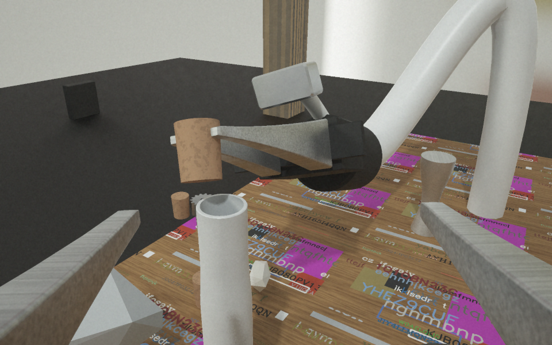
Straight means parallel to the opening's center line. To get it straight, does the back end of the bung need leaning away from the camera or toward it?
Toward the camera
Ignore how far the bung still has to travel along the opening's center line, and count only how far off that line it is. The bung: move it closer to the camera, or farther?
Closer
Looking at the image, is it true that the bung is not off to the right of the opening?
Yes
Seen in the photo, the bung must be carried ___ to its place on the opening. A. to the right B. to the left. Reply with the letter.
A
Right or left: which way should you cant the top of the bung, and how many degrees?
Right, 2 degrees
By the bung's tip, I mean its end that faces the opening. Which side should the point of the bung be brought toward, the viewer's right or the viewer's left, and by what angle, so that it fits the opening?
The viewer's left, 2°
